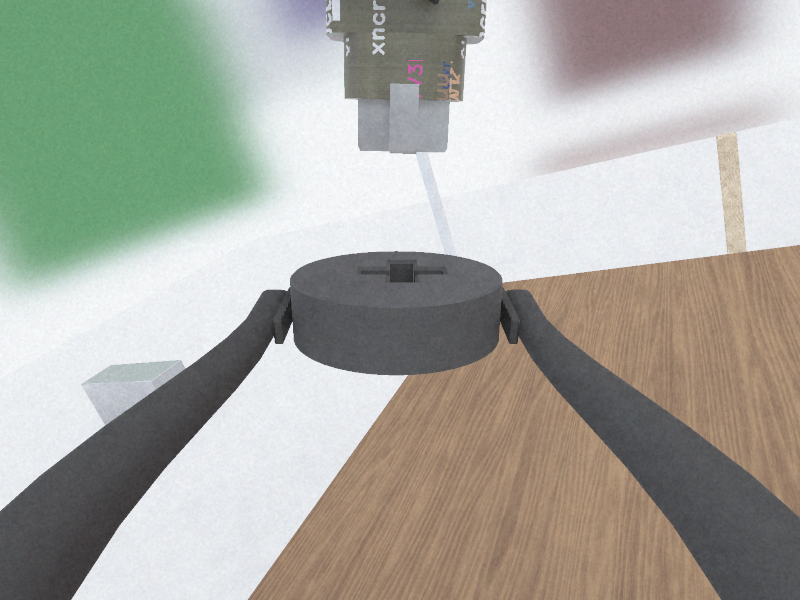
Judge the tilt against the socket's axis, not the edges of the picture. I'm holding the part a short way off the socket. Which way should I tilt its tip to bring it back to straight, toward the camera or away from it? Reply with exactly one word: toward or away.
toward
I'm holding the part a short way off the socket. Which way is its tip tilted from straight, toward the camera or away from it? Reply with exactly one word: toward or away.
away
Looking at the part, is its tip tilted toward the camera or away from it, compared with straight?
away
